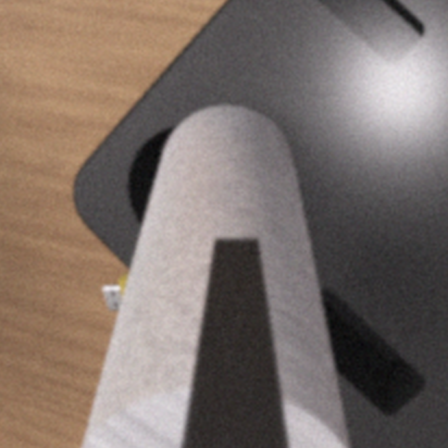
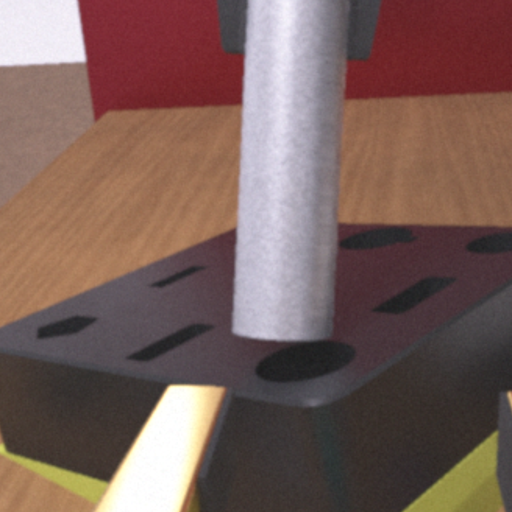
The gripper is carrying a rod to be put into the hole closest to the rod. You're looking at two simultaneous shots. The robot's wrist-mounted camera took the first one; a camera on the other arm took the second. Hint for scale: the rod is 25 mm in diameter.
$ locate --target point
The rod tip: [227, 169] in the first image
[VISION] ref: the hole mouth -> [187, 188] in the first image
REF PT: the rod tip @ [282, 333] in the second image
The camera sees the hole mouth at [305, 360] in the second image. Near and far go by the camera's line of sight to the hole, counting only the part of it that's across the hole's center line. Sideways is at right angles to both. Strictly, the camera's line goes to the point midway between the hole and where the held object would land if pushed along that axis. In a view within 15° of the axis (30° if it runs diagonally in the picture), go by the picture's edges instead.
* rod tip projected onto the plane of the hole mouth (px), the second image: [286, 351]
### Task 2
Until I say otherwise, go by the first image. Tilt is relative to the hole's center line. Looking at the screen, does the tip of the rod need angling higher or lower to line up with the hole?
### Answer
Lower
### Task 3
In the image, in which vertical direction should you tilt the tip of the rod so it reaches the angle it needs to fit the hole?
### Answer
Down
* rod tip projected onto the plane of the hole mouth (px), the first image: [233, 166]
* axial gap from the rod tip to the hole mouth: 0.005 m
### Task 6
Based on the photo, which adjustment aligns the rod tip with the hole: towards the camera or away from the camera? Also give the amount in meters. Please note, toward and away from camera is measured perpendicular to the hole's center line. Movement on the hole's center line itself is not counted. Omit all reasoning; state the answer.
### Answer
0.010 m away
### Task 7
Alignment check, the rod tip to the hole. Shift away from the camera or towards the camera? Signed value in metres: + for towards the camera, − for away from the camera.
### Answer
-0.010
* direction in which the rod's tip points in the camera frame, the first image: [0.01, -0.27, 0.96]
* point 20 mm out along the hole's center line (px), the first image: [155, 203]
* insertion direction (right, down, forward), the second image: [0.18, 0.95, 0.26]
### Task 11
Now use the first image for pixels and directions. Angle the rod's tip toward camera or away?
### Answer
toward
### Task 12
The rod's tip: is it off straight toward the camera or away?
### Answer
Away, by 5°.
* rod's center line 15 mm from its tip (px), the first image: [226, 198]
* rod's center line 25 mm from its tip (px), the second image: [287, 234]
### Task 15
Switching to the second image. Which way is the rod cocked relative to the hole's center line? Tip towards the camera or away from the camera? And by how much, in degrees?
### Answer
11° towards
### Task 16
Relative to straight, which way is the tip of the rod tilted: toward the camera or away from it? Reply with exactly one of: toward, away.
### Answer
toward
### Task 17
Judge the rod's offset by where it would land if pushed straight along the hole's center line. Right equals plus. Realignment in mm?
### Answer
4 mm
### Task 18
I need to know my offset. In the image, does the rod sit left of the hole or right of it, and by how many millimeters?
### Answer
Left of it, 4 mm
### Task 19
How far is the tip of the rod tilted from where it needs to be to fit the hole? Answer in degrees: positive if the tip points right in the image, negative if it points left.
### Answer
-14°
